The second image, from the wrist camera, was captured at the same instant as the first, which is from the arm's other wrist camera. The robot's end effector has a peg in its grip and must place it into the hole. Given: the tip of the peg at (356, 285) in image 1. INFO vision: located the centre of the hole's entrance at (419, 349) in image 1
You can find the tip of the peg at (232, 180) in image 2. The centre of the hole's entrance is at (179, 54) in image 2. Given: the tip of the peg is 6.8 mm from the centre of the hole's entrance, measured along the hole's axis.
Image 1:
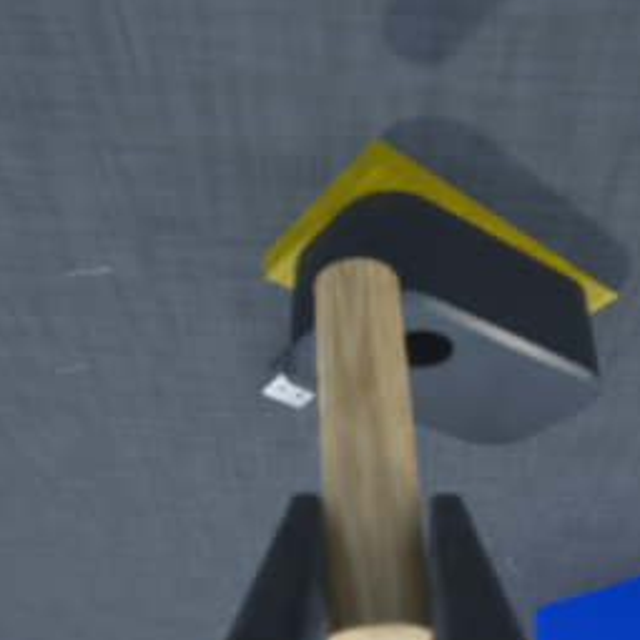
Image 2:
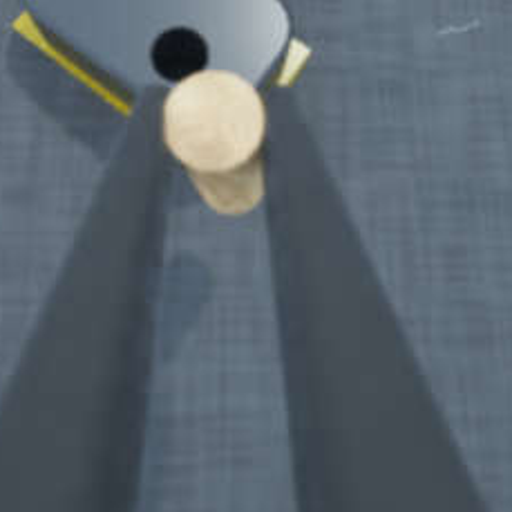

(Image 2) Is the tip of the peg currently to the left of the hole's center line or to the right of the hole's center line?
right
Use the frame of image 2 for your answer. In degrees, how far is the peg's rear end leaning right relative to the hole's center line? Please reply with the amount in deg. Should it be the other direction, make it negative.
-4
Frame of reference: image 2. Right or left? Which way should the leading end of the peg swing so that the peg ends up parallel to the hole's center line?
left
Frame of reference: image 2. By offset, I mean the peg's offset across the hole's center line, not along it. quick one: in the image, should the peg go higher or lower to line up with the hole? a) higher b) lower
a
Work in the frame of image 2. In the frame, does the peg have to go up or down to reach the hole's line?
It has to go up in the frame.
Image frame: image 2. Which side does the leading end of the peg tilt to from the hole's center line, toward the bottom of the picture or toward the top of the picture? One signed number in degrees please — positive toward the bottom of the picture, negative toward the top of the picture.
-1
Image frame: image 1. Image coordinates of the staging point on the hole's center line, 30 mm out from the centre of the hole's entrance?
(424, 491)
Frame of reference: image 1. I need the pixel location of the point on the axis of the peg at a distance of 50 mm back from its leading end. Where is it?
(377, 592)
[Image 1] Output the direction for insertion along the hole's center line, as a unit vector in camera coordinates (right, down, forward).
[0.00, -0.86, 0.52]
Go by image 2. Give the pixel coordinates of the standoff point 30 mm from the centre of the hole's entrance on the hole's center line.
(172, 4)
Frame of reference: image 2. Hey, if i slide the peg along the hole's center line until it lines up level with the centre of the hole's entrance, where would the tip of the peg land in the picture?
(231, 185)
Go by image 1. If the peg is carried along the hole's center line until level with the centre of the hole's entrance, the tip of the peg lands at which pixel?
(357, 253)
